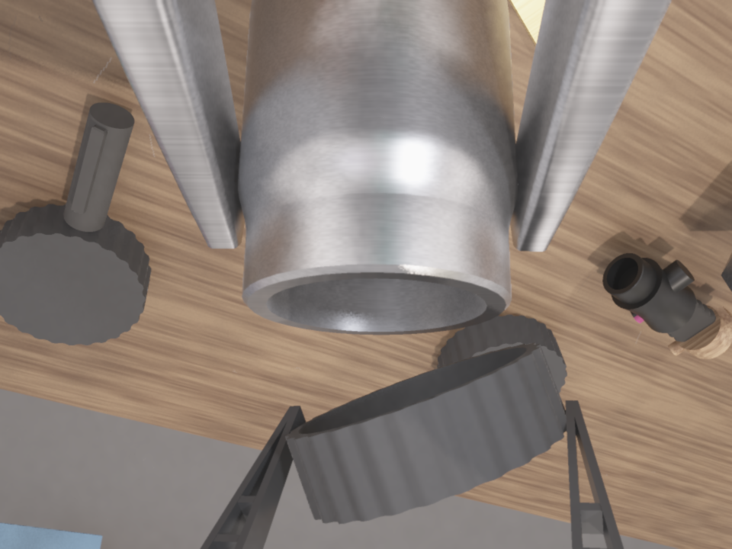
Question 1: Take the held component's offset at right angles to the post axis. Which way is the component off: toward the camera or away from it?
Away from the camera, 20.2 mm.
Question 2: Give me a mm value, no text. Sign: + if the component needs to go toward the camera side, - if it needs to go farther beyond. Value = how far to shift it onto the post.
20.2
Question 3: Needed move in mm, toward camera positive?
20.2 mm
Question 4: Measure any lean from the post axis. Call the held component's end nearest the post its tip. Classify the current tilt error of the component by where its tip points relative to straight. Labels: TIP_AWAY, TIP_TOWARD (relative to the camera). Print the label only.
TIP_TOWARD
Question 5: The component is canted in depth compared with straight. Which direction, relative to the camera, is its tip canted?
Toward the camera
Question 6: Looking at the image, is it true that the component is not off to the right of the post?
No
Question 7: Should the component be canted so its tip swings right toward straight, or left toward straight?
Right
